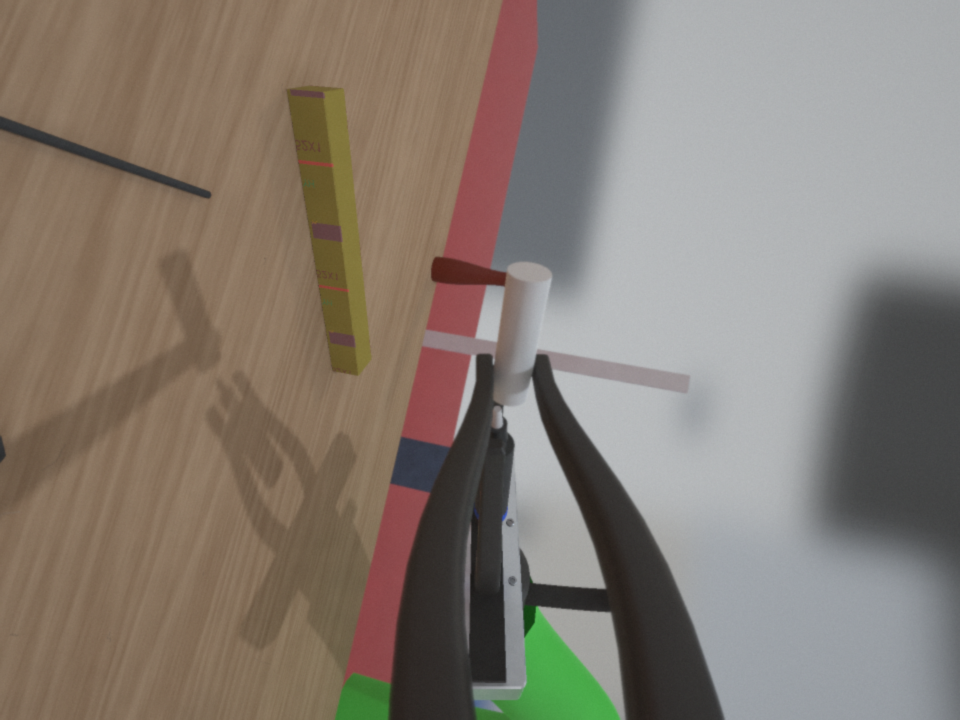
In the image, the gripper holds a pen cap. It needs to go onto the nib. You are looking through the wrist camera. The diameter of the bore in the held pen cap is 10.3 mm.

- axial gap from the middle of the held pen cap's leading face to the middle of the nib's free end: 8.7 mm
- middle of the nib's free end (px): (497, 408)
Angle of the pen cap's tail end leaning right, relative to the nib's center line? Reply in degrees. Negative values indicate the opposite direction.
3.8
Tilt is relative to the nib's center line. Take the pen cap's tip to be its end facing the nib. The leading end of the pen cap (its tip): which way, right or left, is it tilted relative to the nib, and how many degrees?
Left, 3.8°
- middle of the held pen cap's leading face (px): (508, 394)
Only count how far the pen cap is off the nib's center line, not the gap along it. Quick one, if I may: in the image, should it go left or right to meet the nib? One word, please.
left
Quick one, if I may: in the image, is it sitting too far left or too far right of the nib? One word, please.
right
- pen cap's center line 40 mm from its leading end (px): (525, 298)
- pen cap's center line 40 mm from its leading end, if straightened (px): (515, 310)
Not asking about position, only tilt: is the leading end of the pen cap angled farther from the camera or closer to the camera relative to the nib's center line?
closer
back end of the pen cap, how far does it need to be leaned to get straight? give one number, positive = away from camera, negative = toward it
-10.4°
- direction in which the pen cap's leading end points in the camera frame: [-0.10, 0.80, 0.59]
